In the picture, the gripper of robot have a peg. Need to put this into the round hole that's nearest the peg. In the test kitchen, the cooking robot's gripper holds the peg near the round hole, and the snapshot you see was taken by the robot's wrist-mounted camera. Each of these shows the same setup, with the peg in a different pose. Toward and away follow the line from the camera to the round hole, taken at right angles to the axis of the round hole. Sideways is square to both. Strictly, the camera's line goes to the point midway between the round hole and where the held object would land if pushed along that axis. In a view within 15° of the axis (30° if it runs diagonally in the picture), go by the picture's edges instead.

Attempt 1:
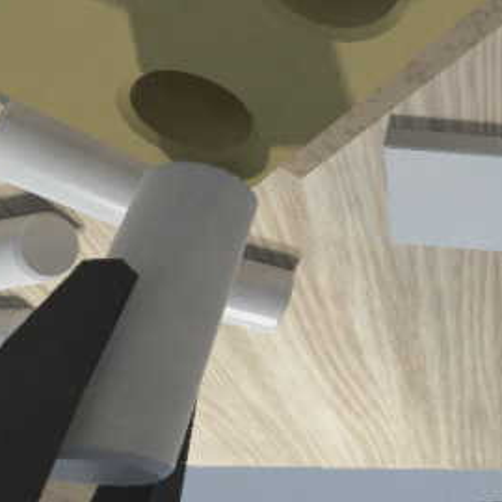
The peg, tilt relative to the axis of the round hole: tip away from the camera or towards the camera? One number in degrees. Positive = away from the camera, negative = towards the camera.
-3

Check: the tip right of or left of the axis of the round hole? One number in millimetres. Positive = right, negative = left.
8

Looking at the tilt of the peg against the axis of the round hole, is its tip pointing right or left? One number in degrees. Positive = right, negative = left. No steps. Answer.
-2

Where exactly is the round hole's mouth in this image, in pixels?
[189, 119]

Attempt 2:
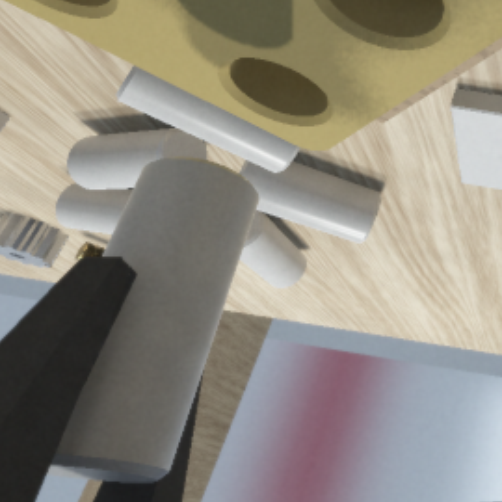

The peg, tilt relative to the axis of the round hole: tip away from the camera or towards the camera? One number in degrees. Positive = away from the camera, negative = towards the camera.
5

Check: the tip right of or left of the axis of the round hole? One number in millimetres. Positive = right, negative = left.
-5

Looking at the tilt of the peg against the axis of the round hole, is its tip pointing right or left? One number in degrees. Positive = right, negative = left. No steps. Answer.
-5

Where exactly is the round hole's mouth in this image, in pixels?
[276, 94]

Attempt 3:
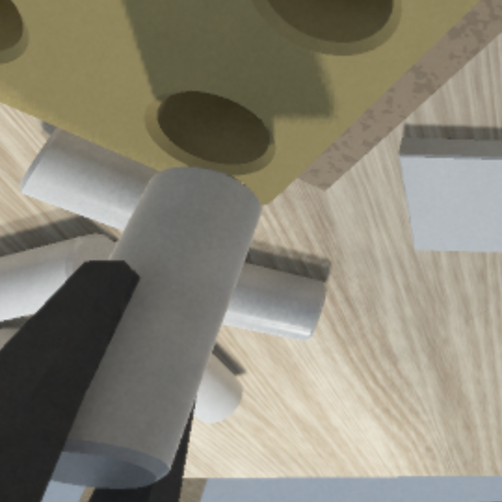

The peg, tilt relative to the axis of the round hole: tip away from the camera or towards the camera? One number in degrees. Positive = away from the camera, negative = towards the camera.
-1

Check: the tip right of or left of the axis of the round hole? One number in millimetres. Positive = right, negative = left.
4

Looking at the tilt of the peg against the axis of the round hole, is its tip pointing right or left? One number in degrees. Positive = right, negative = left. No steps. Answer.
-1

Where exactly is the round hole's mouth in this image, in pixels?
[211, 136]

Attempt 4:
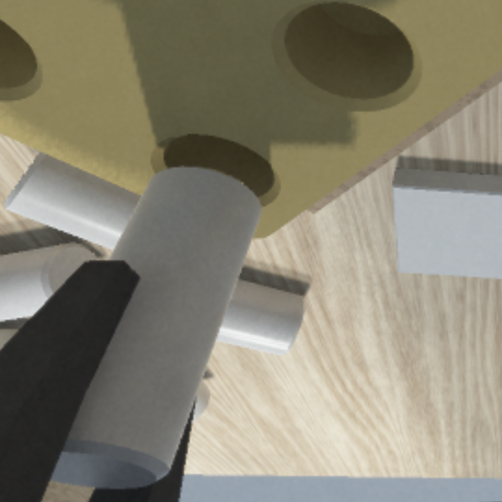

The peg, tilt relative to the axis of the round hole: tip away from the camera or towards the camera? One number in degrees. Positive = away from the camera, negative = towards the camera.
0

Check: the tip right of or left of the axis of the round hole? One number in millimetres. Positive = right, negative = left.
0

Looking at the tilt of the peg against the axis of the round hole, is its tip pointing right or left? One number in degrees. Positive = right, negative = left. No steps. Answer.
0

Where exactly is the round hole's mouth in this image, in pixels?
[217, 175]

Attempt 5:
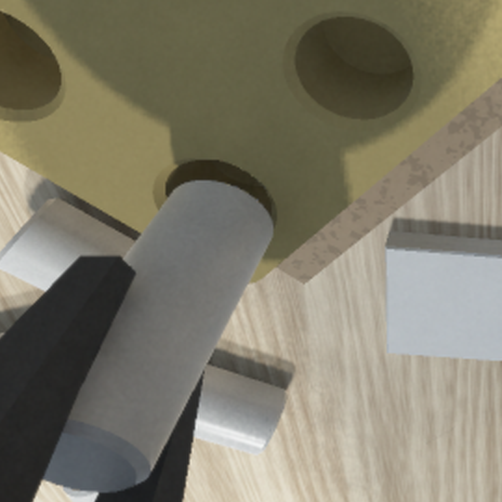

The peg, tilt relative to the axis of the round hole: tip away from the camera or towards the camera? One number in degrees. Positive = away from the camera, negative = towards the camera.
-5

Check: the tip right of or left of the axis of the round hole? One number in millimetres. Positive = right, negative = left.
2

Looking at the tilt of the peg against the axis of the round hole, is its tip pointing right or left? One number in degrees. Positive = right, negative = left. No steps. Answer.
1

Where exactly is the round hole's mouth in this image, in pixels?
[215, 205]

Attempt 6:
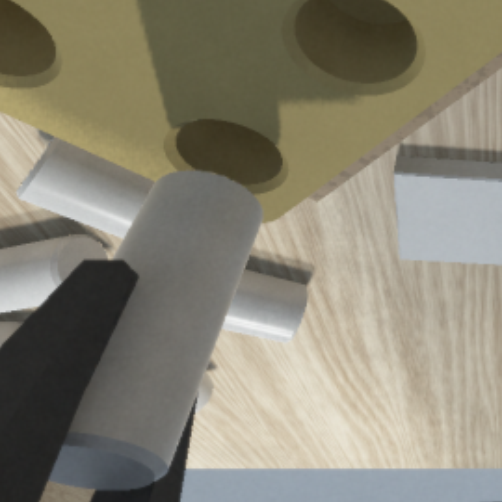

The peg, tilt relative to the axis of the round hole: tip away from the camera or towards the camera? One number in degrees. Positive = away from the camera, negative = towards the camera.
3

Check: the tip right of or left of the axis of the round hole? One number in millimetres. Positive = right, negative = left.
0

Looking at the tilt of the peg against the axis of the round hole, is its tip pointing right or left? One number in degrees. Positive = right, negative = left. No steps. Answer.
2

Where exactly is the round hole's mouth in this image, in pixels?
[227, 159]

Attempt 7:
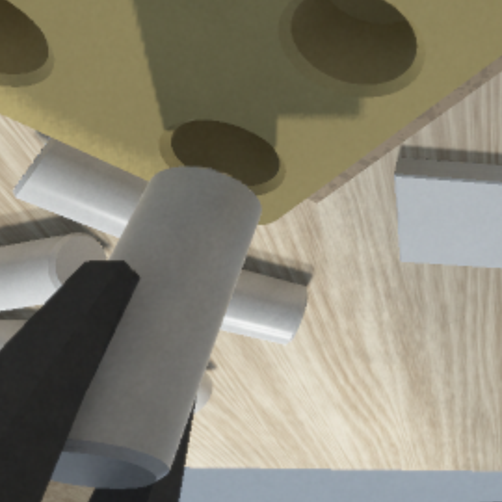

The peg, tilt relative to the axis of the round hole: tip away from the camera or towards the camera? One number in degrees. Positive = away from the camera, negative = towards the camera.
0

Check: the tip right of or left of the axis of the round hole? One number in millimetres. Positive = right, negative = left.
0

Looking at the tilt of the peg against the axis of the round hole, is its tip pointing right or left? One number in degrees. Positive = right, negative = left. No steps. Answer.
0

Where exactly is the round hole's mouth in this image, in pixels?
[223, 160]

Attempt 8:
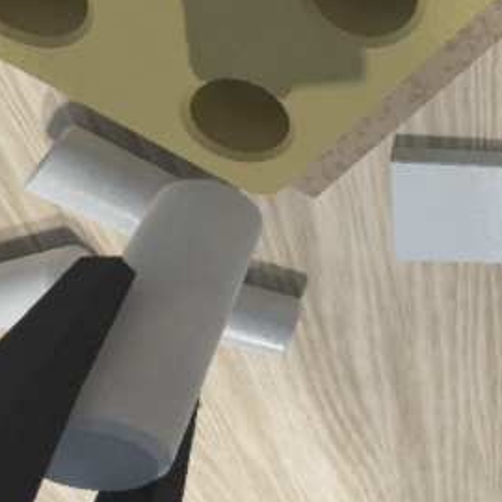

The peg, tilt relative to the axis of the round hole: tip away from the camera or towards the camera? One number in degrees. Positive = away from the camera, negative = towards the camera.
2

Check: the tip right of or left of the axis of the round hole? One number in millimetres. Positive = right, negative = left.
3

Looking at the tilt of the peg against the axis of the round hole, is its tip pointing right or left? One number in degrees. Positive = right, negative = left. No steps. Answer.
1

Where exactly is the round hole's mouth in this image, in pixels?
[238, 122]
